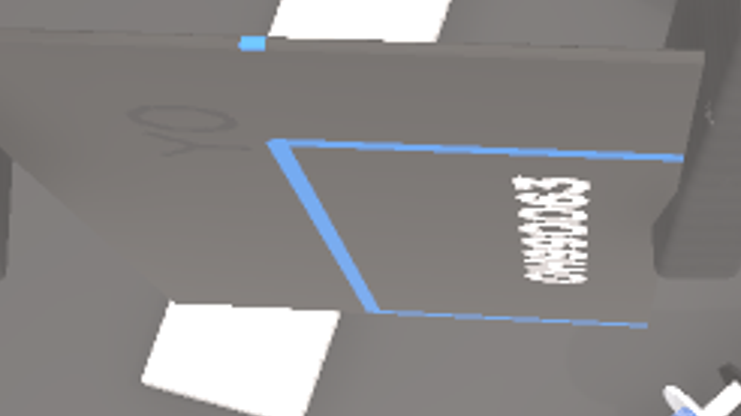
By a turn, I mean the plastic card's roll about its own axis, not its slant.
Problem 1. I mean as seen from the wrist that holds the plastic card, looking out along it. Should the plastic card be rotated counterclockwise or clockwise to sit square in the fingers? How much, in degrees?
counterclockwise, 5°
